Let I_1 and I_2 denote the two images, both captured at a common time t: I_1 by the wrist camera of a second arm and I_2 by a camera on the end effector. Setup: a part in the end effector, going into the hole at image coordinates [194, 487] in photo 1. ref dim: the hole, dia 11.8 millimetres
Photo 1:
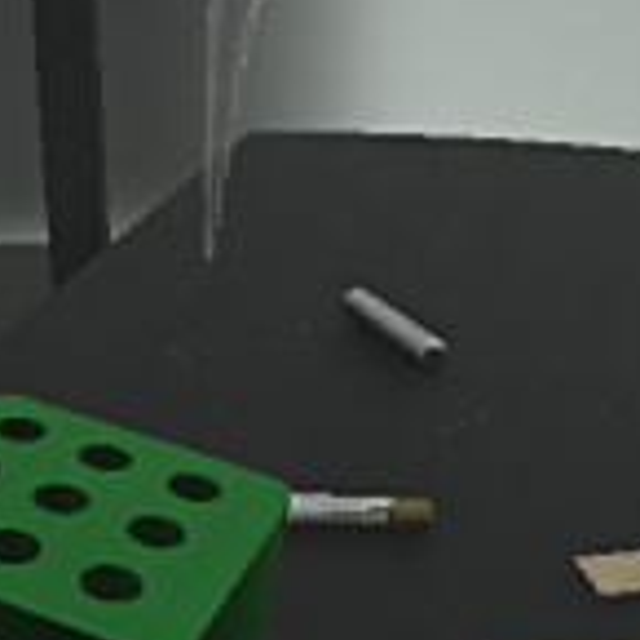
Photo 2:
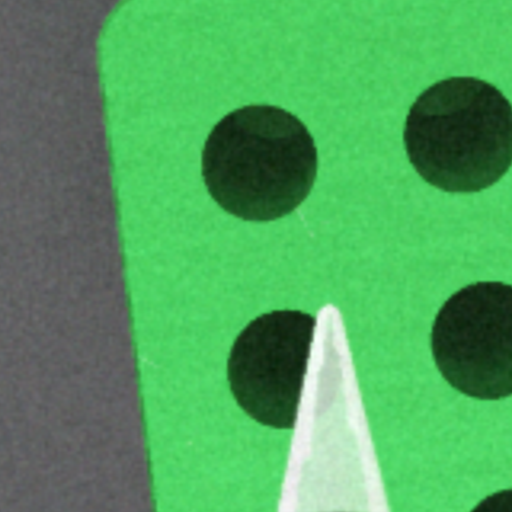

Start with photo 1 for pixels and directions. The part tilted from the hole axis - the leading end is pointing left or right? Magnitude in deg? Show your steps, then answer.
Leading end at (206, 258)
30 mm back along its center line: (222, 97)
If it were straight, that would be at (237, 99)
The difference has a component of 14.4 px left
At about 5.76 px/mm, that's 14.4 / 5.76 = 2.5 mm
Its rear end leans asin(2.5 / 30) = 5° that way, so its leading end points right
Final answer: right, 5°
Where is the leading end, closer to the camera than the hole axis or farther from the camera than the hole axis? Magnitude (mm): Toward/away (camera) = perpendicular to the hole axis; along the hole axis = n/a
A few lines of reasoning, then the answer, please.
Leading end at (206, 258), hole at (194, 487)
Gap along the axis ≈ 50.4 mm
Pushed straight in, it lands at (164, 495)
Its miss has a component of 12.7 px closer to the camera
Scale that way ≈ 2.41 px/mm
Offset = 12.7 / 2.41 = 5.3 mm
Final answer: closer, 5.3 mm
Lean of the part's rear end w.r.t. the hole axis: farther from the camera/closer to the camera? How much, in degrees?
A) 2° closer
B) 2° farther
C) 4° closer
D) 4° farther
B
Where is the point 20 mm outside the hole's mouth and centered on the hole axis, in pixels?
(210, 400)
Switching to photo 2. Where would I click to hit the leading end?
(329, 316)
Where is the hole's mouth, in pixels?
(259, 163)
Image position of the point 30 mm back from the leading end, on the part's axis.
(332, 473)
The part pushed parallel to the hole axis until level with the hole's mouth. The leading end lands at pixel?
(330, 192)
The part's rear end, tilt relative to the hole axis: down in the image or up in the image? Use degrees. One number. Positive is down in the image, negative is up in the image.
+5
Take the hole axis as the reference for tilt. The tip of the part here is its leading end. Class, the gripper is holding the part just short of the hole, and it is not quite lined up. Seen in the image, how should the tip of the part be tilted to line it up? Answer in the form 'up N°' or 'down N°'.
down 5°
